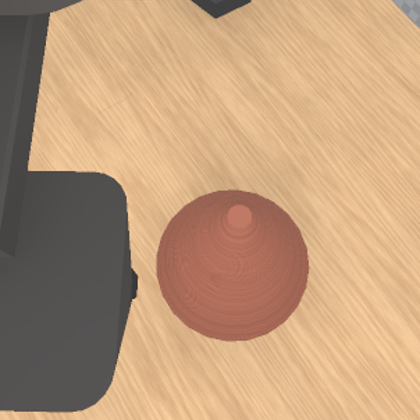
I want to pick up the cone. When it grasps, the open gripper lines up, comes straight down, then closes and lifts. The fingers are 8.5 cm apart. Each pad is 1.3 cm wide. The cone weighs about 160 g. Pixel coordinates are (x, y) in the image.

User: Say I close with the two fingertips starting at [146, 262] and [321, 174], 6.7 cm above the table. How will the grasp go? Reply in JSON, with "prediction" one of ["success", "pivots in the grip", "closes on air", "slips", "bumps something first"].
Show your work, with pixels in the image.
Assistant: Way in: clear.
The fingers overlap it by 2.1 cm from their tips.
Width at the pads: 2.6 cm
Once gripped, the pads press on it about 25° from head-on.
Weight: about 160 g
Center of mass: [234, 252], 0.5 cm horizontally from the middle of where it's gripped
The pads can hold that.
Answer: {"prediction": "success"}
